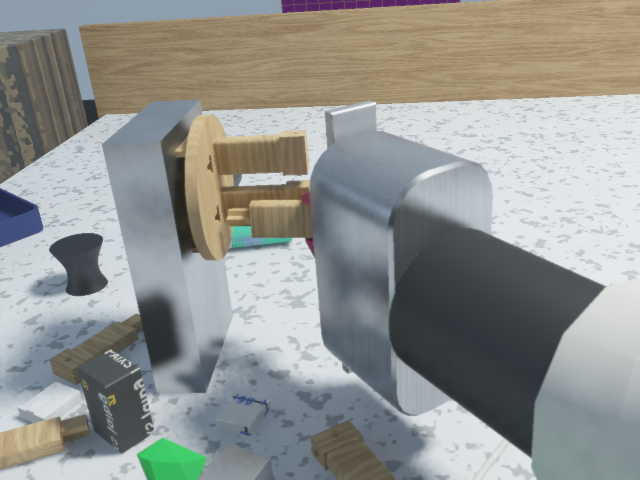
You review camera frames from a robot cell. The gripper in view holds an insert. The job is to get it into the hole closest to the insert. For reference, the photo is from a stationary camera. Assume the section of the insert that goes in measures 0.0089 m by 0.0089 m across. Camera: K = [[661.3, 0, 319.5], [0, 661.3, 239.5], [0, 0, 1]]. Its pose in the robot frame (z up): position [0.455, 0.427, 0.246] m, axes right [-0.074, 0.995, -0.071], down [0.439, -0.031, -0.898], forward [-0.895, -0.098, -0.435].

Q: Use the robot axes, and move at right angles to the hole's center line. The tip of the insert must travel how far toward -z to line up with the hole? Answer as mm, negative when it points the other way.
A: -3
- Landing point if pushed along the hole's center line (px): (218, 219)
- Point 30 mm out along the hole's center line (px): (273, 214)
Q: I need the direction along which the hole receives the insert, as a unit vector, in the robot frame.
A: [0.00, -1.00, 0.00]
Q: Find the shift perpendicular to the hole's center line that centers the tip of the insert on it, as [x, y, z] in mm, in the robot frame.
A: [2.0, 0.0, 2.6]
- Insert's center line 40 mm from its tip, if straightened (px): (303, 216)
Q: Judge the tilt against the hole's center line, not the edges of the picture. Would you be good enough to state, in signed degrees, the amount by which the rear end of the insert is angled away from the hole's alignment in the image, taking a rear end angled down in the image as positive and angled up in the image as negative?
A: +2°
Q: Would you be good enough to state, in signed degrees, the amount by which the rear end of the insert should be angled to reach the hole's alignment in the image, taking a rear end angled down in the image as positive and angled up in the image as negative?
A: -2°
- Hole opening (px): (217, 216)
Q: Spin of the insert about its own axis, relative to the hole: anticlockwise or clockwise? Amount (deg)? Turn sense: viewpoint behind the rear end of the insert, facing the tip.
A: Unclear from this view: probably between 22 degrees clockwise and 7 degrees anticlockwise. A closer look or another angle would help.
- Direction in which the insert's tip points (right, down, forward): [-1.00, 0.00, 0.06]
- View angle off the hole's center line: 76 degrees
